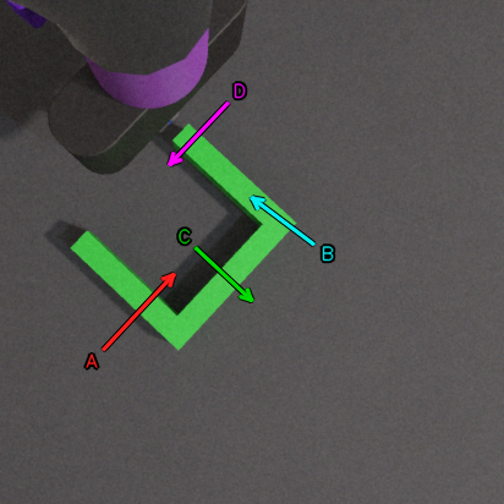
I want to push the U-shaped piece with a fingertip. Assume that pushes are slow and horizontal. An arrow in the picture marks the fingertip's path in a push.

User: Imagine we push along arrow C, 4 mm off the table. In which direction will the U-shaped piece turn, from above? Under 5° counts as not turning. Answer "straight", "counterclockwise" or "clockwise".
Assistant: straight
